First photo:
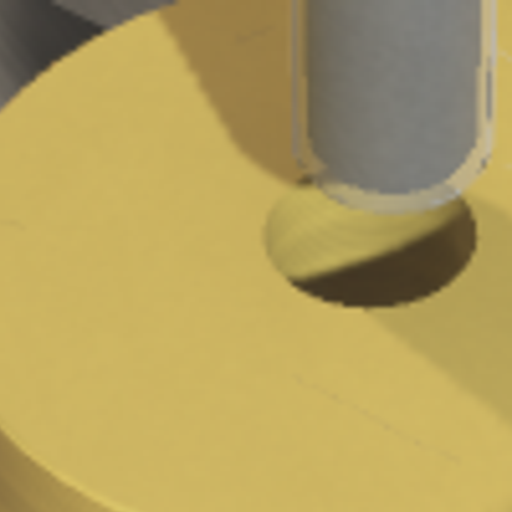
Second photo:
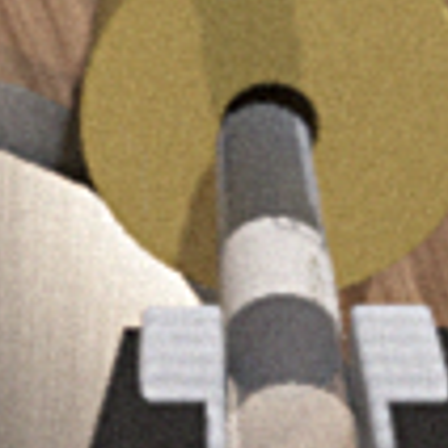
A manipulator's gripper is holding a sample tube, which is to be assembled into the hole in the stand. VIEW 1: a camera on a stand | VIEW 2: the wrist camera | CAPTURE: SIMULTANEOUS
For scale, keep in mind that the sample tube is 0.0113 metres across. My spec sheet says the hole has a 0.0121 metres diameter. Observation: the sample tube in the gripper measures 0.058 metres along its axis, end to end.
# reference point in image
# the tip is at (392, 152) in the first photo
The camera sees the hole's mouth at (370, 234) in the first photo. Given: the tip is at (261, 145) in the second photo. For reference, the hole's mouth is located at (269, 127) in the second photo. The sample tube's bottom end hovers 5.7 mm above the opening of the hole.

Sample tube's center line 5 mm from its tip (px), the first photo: (392, 83)
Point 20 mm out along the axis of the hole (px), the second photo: (278, 204)
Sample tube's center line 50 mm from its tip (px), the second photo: (286, 390)
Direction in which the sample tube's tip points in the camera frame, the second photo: [0.00, -0.27, 0.96]
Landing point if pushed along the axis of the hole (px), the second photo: (259, 125)
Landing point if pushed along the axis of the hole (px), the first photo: (391, 229)

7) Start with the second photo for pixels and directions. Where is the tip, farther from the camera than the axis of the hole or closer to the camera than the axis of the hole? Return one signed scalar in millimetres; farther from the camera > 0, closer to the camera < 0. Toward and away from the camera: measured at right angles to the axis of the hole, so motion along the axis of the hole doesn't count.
-0.5

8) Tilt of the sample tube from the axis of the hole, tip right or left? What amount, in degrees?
0°
